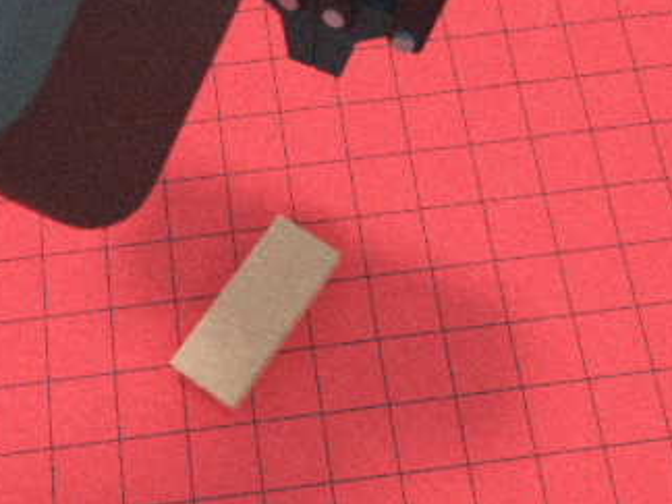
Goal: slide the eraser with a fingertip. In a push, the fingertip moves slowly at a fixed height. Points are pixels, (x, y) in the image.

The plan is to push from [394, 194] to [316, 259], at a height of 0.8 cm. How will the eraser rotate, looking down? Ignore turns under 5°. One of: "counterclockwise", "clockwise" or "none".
none
